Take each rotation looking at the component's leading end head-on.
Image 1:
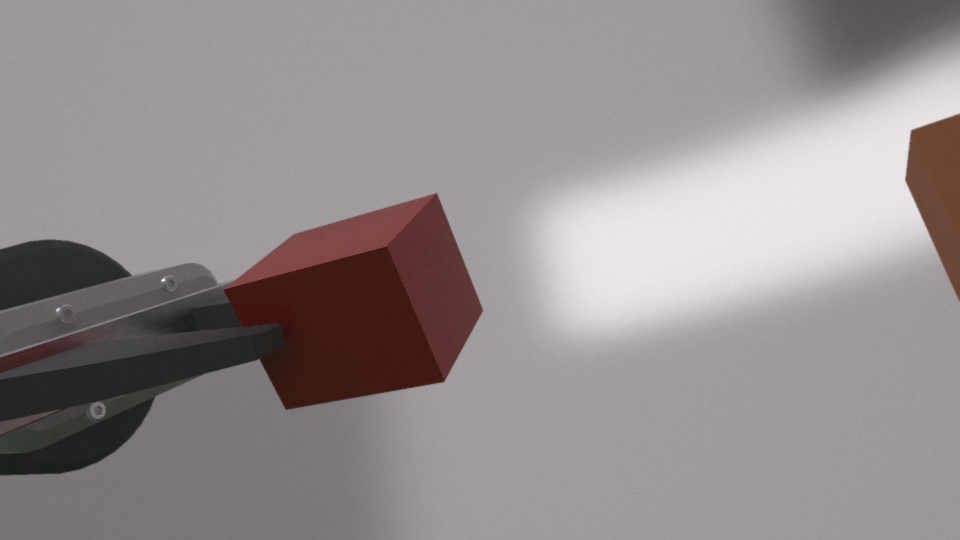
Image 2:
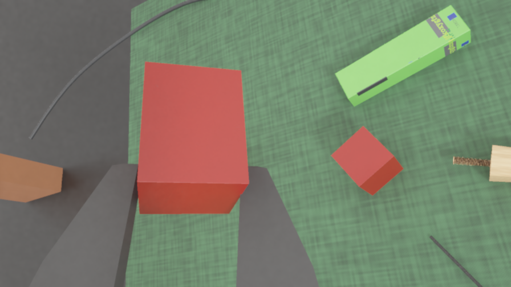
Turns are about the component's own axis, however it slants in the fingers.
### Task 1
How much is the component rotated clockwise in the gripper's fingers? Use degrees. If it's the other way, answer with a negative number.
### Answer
-14
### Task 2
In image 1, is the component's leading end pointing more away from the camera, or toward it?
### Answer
toward
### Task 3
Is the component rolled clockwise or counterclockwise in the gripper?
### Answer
counterclockwise
